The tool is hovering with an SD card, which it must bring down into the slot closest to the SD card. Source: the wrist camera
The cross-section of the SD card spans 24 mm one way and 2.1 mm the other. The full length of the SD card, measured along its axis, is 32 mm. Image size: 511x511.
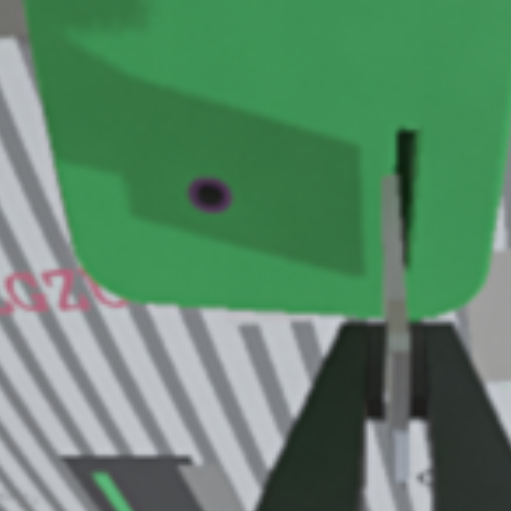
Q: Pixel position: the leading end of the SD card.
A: (389, 244)
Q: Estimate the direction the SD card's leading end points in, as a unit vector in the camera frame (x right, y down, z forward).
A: [-0.04, -0.53, 0.85]
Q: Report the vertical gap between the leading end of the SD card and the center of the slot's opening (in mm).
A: 5 mm
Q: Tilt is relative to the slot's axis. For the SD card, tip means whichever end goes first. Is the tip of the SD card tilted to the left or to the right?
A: The tip is tilted to the left.
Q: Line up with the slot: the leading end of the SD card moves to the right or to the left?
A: Right
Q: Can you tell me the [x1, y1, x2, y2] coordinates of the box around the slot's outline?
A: [388, 130, 417, 268]
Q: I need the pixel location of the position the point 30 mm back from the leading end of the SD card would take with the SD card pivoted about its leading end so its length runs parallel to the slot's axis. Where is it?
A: (387, 410)
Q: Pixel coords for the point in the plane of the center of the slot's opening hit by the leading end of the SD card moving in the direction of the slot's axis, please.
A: (389, 223)
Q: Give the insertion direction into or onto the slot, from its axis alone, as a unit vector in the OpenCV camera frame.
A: [0.01, -0.53, 0.85]
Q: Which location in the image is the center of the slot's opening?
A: (402, 204)
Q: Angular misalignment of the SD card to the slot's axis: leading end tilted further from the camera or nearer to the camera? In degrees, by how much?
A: 0°
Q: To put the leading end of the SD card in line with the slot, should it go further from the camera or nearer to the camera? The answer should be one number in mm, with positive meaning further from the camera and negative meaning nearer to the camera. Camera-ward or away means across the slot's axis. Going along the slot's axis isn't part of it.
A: -4
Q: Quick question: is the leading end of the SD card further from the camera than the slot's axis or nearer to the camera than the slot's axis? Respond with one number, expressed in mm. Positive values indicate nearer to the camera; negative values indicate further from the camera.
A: -4
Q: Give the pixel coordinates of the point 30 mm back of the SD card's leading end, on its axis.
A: (399, 410)
